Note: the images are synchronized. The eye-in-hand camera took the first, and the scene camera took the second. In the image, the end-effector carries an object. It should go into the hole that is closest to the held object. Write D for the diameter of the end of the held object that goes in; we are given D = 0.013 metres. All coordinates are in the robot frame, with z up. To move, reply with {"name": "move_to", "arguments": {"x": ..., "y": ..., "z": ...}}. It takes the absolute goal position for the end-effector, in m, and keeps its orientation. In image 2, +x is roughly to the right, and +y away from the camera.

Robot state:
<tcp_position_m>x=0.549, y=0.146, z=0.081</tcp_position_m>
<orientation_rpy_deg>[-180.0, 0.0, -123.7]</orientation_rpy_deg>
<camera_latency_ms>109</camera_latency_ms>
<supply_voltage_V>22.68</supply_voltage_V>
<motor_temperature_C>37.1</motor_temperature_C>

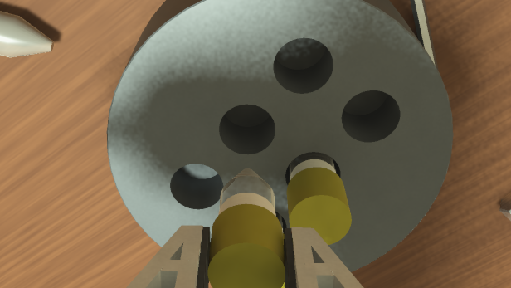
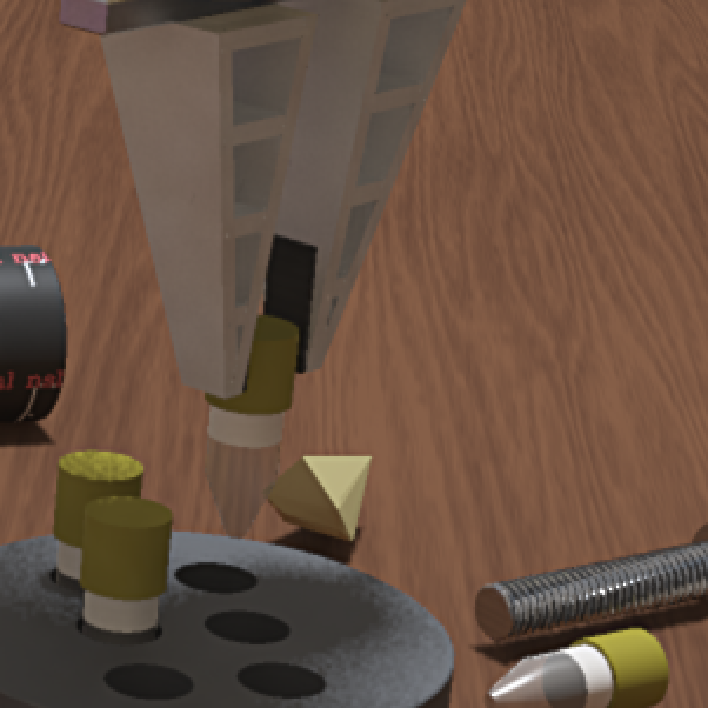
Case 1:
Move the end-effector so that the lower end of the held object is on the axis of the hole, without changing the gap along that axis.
{"name": "move_to", "arguments": {"x": 0.553, "y": 0.144, "z": 0.081}}
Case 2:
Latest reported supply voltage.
22.68 V
